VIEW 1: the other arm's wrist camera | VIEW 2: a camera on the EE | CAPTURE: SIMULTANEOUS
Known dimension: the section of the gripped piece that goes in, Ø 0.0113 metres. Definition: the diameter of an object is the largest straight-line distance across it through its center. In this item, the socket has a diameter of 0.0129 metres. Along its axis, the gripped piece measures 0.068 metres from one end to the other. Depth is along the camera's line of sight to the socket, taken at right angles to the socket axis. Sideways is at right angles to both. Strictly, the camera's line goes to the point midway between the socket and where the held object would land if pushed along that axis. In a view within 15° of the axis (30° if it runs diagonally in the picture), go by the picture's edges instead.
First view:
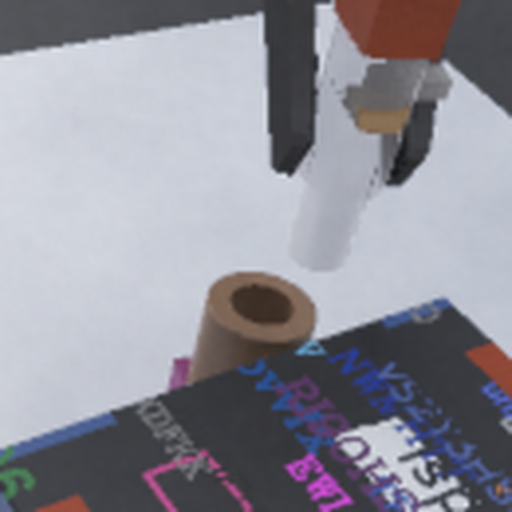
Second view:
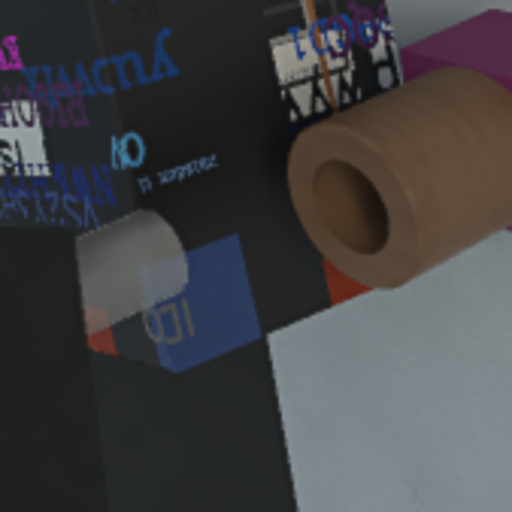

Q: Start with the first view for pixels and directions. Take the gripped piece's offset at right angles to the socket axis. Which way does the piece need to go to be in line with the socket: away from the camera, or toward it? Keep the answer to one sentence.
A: It needs to go away from the camera.

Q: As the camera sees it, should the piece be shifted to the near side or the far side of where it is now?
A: the far side

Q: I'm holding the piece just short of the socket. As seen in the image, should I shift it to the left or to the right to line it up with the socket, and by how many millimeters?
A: To the left, 7 mm

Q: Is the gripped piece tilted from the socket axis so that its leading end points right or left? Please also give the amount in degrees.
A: left, 1 degree

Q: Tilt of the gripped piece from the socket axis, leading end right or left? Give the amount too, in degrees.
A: left, 1 degree
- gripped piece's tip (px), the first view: (315, 253)
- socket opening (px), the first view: (262, 304)
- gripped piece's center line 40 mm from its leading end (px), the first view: (378, 55)
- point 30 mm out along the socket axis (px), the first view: (297, 176)
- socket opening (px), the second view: (349, 207)
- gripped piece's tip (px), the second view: (161, 250)
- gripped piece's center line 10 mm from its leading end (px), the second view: (98, 278)
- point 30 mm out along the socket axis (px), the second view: (168, 298)
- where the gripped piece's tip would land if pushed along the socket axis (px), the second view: (284, 190)
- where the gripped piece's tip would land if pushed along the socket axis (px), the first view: (289, 344)
